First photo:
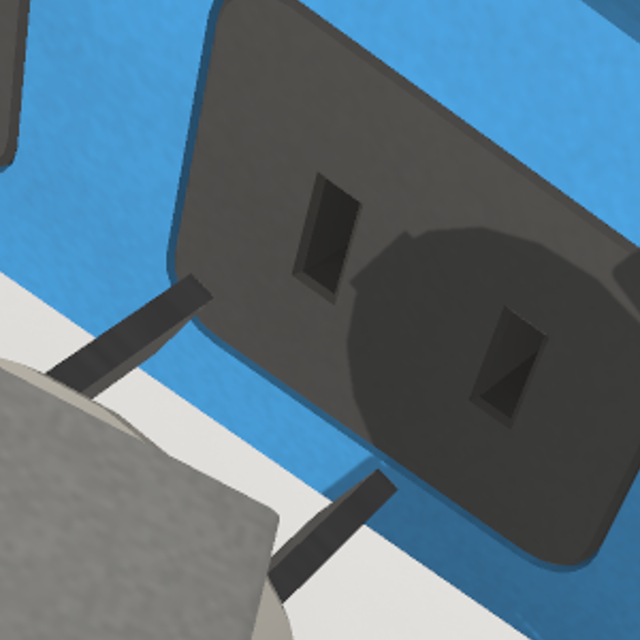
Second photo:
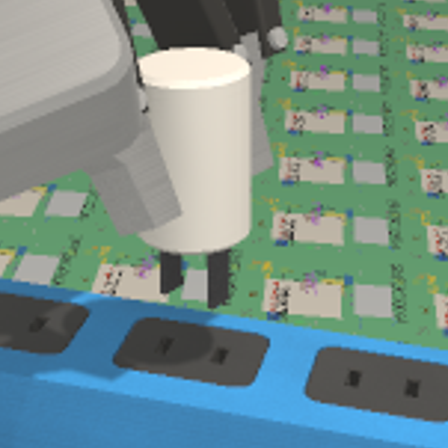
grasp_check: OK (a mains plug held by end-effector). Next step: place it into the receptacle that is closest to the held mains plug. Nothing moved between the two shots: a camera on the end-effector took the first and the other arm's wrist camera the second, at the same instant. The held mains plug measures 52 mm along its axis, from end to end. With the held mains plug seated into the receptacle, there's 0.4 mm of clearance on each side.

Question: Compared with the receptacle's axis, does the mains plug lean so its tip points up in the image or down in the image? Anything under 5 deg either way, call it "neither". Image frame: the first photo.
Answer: neither
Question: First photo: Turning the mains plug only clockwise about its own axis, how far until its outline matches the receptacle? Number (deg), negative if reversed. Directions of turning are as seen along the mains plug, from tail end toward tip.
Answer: -22.5
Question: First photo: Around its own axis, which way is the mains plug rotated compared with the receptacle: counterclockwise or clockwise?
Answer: clockwise
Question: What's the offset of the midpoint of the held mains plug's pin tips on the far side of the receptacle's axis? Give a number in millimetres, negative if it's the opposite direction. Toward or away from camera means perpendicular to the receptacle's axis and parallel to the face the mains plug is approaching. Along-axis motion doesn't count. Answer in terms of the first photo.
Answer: 0.0
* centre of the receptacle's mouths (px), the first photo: (417, 305)
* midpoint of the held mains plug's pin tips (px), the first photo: (271, 407)
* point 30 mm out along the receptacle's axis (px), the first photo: (24, 572)
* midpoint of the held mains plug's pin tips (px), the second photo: (195, 297)
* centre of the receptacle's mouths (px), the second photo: (192, 350)
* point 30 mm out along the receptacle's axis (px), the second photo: (199, 226)
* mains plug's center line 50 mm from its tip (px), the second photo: (189, 72)
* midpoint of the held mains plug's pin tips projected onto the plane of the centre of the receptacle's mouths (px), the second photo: (192, 349)
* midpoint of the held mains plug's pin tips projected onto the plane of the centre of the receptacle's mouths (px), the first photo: (418, 307)
